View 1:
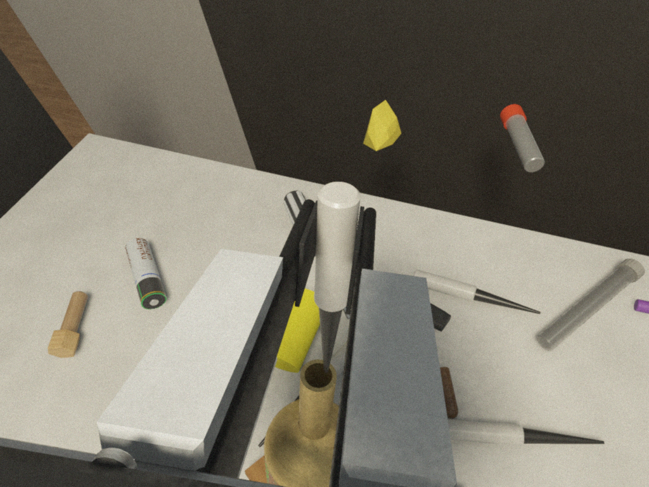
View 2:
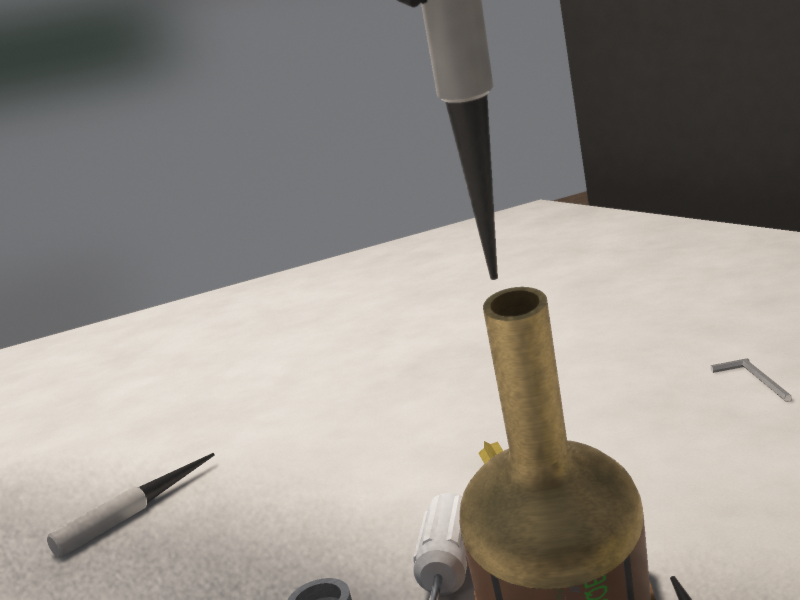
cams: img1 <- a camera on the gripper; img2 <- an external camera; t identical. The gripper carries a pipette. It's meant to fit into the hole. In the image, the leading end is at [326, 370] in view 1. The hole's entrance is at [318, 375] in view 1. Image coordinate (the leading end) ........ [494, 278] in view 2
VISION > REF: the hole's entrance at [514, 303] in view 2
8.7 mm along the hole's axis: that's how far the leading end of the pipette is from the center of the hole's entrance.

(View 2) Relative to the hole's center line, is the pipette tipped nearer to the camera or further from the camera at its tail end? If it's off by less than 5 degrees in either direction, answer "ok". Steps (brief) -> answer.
If it were straight, the pipette would be seen about 61° from end-on
It's seen about 61° from end-on
Its tail end leans 61 - 61 = 0°
Answer: ok

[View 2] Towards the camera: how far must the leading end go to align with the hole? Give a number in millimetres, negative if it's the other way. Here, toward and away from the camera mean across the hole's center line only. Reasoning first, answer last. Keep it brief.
View 2: leading end at [494, 278], hole at [514, 303]
View 1: leading end at [326, 370], hole at [318, 375]
Let g be the gap along the axis, d the offset away from view 2's camera, and s the offset to the right in view 2
s ≈ -4.1 mm
In view 2 it looks 7.2 mm out along the axis: 0.86 g + 0.51 d + 0.01 s = 7.2
In view 1 it looks 2.1 mm out along the axis: 0.51 g - 0.59 d + 0.62 s = 2.1
Solving: g = 8.7 mm, d = -0.4 mm
Answer: -0.4

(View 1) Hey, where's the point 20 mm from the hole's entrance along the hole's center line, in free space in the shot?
[320, 350]

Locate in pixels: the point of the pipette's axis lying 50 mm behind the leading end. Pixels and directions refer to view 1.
[331, 297]

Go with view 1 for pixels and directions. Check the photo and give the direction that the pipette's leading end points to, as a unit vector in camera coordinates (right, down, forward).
[-0.04, 0.73, 0.68]

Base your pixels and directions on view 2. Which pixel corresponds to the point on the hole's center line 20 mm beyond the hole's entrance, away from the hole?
[503, 235]

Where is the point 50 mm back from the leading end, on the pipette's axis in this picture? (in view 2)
[464, 87]

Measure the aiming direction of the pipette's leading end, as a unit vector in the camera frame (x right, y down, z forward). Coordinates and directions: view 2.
[0.19, 0.85, 0.49]

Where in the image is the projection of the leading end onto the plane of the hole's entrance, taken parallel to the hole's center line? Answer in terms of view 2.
[499, 306]

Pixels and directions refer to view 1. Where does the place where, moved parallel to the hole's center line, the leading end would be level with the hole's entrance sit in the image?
[324, 381]

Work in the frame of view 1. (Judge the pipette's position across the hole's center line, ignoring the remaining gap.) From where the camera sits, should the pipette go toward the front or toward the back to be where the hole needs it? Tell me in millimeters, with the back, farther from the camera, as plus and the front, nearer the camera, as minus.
+2.6 mm

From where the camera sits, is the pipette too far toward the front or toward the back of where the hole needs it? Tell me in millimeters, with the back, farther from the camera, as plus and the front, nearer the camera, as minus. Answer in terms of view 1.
-2.6 mm
